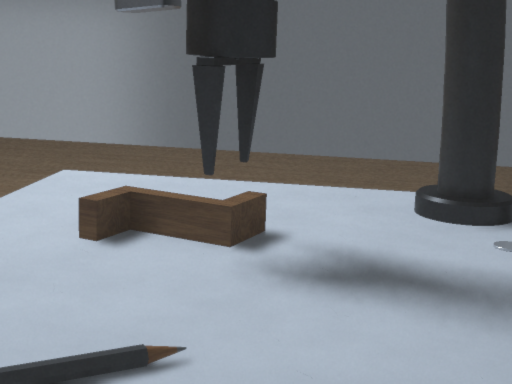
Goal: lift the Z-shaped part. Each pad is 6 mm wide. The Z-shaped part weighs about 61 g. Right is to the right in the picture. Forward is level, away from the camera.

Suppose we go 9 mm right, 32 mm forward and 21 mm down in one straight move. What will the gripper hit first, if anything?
Nothing
